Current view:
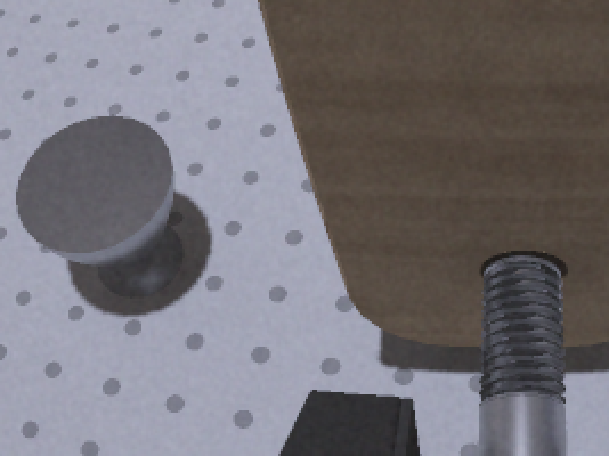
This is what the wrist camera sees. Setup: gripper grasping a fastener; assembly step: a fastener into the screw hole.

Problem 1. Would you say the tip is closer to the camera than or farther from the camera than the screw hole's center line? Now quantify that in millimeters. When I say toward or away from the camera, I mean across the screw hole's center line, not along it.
farther, 0.1 mm
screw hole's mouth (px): (523, 272)
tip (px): (522, 273)
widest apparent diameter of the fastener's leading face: 76 px
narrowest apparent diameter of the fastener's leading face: 36 px
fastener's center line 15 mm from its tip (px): (522, 411)
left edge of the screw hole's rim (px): (480, 272)
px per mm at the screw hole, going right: 10.0

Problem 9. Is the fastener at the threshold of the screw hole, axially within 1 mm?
yes
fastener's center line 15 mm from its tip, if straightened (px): (522, 411)
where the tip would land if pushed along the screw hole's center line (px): (522, 272)
